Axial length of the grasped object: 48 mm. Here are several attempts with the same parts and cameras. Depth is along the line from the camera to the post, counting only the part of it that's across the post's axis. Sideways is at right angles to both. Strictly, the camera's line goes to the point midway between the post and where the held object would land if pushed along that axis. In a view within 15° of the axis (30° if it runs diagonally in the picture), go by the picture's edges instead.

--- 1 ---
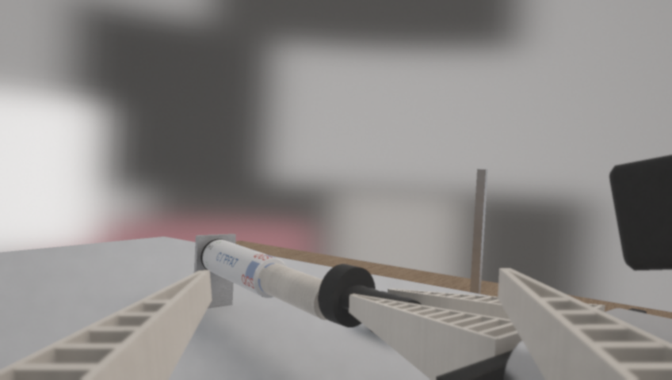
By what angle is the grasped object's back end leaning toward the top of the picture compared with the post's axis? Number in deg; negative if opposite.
+3

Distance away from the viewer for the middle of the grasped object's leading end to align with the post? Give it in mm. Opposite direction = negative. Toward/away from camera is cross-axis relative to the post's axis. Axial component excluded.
+4.3
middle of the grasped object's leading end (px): (340, 292)
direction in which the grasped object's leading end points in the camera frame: [-0.67, -0.02, 0.74]
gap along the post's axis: 11.2 mm

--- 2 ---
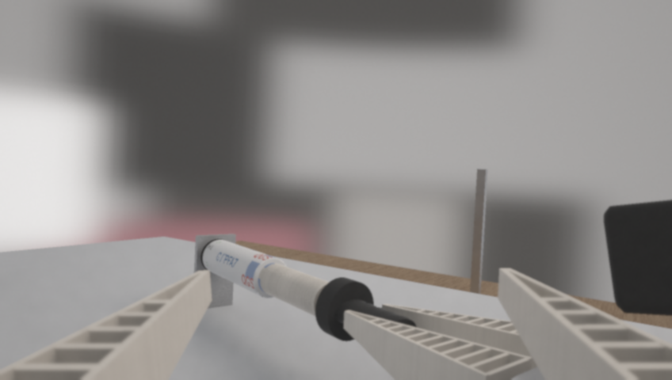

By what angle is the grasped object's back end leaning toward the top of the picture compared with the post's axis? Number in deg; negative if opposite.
0

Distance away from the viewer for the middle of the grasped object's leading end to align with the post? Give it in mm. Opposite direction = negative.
0.0
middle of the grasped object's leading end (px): (338, 305)
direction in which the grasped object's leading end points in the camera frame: [-0.62, -0.05, 0.79]
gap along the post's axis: 8.7 mm

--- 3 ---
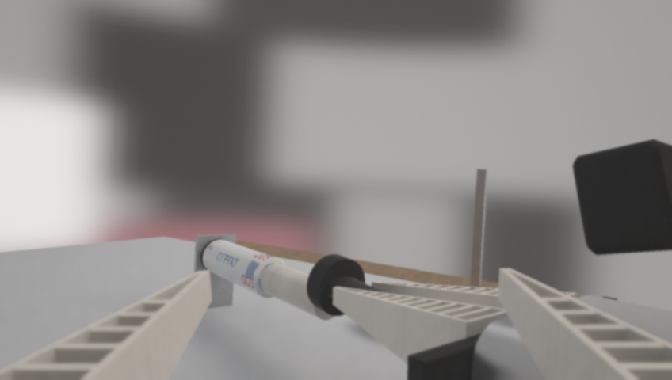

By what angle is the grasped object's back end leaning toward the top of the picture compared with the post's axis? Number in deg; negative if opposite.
-4

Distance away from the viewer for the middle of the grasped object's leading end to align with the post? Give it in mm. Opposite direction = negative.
+5.3
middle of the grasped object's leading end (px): (330, 281)
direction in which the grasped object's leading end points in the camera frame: [-0.59, -0.11, 0.80]
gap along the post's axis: 1.3 mm

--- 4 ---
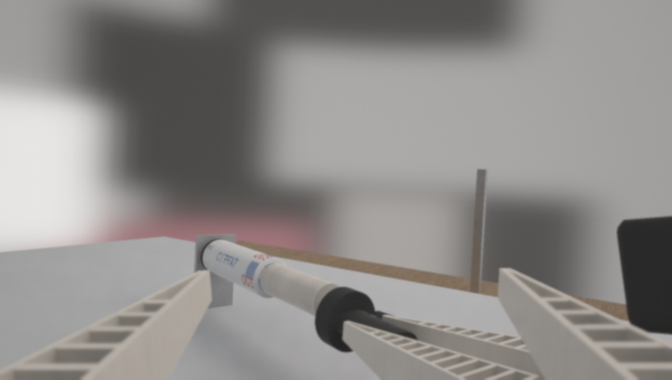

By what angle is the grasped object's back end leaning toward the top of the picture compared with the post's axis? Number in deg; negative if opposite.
-1

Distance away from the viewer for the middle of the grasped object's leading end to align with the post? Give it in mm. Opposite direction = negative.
+1.1
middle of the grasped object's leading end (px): (338, 315)
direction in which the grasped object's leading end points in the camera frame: [-0.59, -0.05, 0.80]
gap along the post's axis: 13.3 mm

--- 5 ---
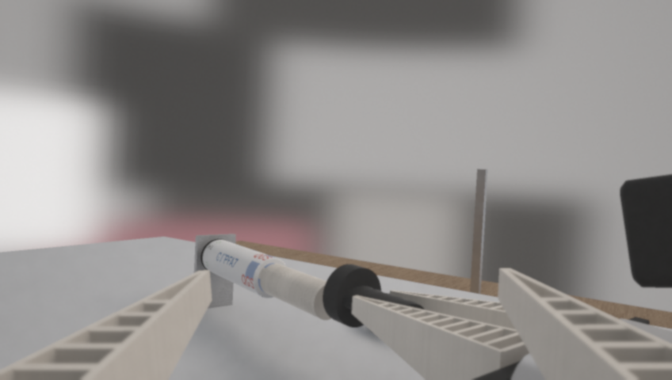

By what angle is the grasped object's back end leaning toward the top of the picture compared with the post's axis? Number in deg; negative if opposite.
0
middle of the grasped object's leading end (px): (345, 292)
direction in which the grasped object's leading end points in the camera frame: [-0.62, -0.05, 0.79]
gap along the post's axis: 11.7 mm

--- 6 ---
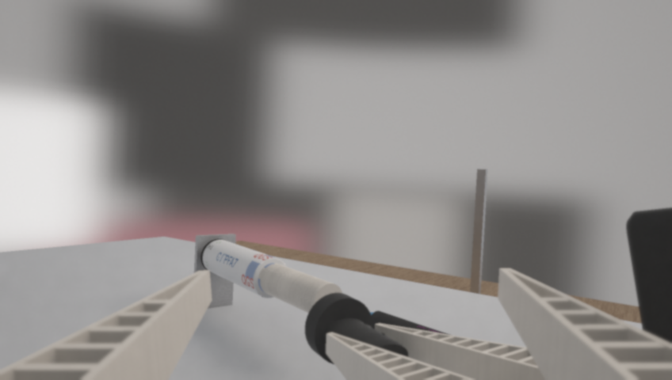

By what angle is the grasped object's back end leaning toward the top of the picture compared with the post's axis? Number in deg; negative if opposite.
-4

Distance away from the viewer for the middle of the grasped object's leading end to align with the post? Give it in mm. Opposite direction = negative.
+13.8
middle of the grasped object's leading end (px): (333, 324)
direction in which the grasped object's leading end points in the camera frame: [-0.47, -0.02, 0.88]
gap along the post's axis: 26.2 mm
